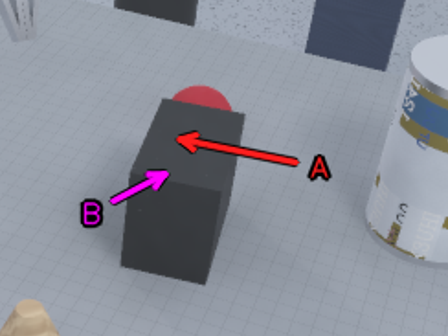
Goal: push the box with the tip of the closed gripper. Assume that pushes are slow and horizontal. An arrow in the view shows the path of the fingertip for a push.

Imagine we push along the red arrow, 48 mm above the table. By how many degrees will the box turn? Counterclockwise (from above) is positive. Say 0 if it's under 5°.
47

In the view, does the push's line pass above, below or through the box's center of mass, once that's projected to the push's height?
Above it

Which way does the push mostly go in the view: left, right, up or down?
left

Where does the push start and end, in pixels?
From (295, 162) to (180, 139)
